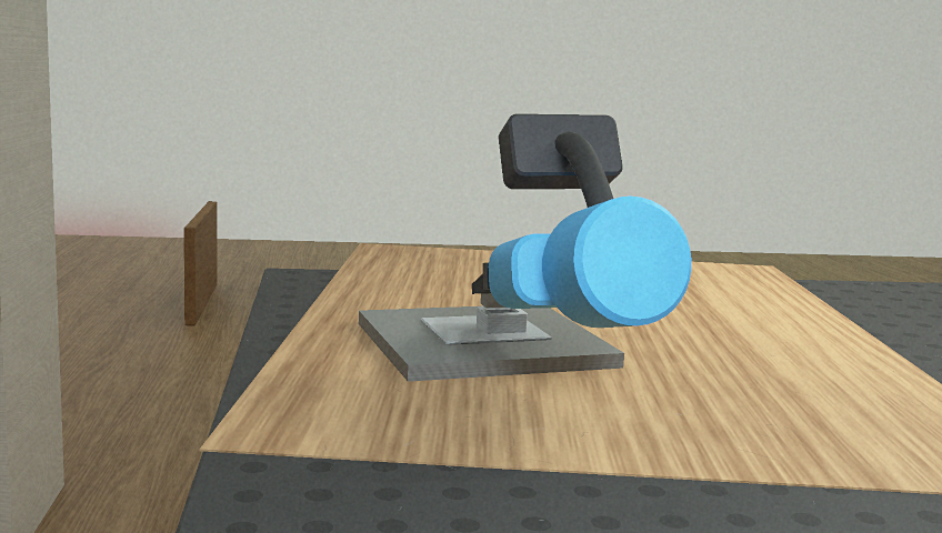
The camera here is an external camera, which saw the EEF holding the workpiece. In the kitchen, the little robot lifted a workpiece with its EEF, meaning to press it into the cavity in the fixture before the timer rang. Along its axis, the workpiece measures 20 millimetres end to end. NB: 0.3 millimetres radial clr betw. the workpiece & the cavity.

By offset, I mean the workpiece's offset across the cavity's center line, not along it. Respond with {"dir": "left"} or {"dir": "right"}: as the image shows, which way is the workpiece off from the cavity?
{"dir": "left"}
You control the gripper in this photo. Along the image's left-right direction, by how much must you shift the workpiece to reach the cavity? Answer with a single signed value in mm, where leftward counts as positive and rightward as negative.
-4.5 mm
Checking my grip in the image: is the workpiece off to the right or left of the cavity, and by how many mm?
Left, 4.5 mm
